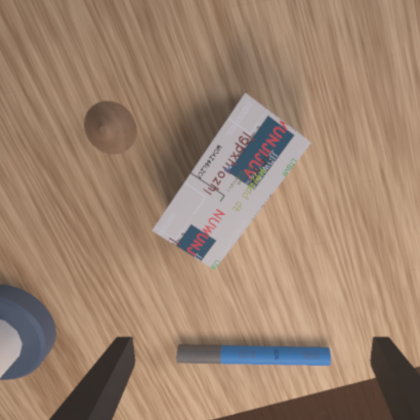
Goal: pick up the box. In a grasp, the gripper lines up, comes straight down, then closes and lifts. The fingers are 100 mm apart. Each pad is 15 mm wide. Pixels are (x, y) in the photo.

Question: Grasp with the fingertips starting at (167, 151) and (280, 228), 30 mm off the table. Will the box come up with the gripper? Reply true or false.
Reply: true
